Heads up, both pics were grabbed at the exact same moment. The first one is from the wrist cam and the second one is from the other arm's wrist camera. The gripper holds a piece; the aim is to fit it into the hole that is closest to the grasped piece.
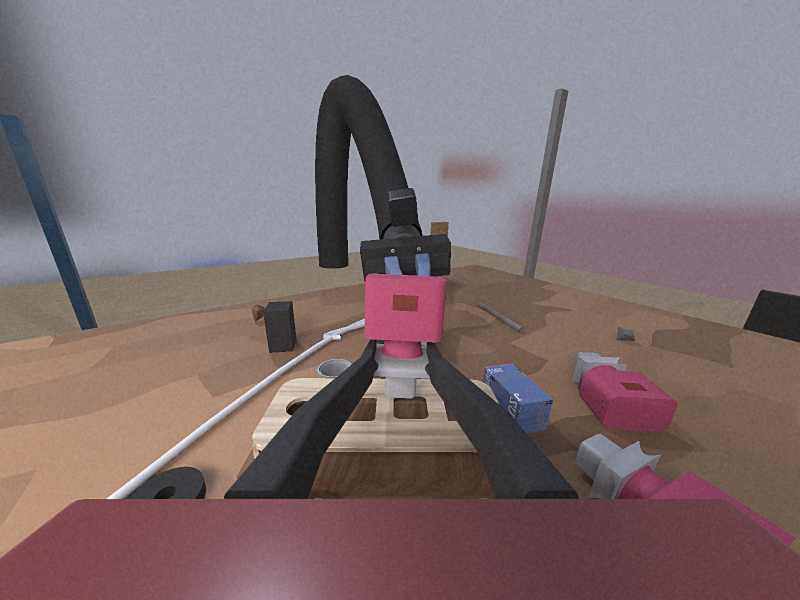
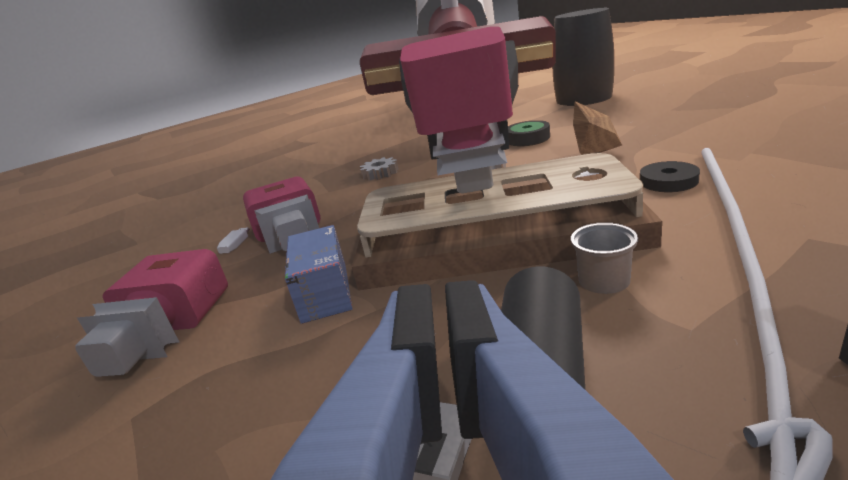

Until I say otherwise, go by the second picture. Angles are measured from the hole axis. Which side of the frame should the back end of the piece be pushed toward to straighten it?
Right
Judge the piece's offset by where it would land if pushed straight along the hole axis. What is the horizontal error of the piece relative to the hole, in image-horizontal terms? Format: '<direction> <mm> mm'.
right 7 mm
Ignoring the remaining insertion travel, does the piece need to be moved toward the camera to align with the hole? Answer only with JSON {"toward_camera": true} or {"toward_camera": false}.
{"toward_camera": false}
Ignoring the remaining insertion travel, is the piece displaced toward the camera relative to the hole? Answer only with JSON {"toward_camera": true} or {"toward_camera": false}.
{"toward_camera": true}
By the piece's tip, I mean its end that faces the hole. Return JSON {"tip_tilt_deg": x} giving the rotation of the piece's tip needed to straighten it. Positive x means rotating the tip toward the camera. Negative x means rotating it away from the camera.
{"tip_tilt_deg": 9}
